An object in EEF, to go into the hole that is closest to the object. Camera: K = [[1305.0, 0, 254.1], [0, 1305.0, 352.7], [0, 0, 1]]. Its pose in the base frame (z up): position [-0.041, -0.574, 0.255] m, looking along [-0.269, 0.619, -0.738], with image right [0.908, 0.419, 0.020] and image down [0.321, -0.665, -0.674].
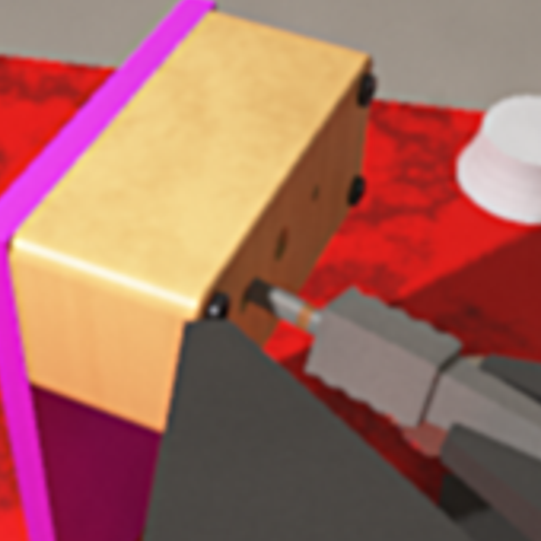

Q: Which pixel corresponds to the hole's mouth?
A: (244, 300)

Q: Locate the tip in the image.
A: (251, 288)

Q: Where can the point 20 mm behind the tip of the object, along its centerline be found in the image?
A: (358, 344)

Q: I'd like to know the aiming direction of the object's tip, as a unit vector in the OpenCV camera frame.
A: [-0.82, -0.45, 0.35]

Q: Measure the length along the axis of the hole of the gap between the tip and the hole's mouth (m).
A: 0.0012

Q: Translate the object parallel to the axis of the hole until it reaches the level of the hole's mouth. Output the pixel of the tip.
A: (245, 286)

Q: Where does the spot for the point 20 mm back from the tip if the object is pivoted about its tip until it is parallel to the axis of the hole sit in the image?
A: (368, 328)

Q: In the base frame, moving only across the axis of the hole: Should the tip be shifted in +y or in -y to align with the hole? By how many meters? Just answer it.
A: 0.0000 m

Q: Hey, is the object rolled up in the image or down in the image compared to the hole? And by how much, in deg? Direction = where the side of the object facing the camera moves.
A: Can't tell exactly from this view: somewhere between 59 deg up and 4 deg up. I'd look again from closer, or from another side.

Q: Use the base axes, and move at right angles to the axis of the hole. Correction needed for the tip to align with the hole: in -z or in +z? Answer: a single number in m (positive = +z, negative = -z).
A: -0.0030

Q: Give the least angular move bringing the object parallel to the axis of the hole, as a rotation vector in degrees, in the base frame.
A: [0, -2, 10]

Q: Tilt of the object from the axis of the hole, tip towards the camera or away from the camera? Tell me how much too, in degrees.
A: 5 deg away

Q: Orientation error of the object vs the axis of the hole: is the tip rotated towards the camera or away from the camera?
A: Away

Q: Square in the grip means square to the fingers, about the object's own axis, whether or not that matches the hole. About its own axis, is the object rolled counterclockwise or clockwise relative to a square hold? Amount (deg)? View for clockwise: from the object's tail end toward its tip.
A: Hard to tell from this view: somewhere between 50 deg clockwise and 5 deg counterclockwise. I'd look again from closer, or from another side.

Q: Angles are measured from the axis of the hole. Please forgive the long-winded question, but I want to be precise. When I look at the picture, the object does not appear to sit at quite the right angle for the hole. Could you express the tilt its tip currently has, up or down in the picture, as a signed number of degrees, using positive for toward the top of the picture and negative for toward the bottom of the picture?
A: +8°
